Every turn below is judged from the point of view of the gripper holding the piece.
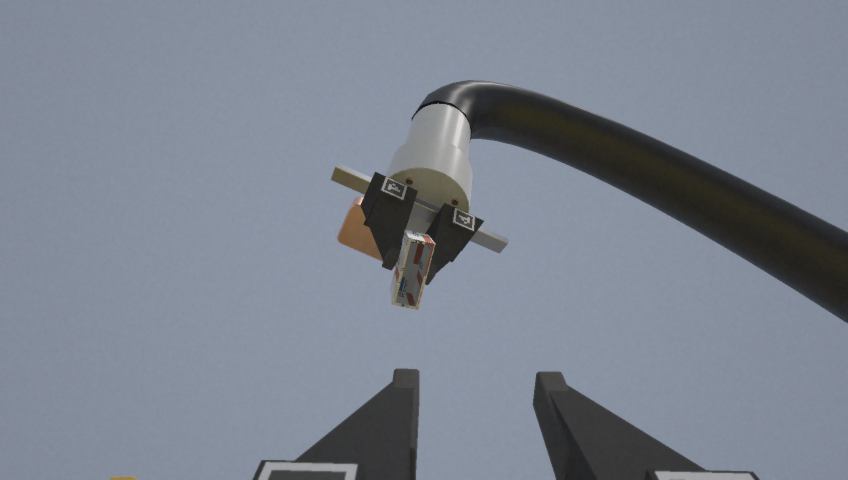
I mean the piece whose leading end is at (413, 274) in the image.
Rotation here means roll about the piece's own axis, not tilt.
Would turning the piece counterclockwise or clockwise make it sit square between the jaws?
counterclockwise
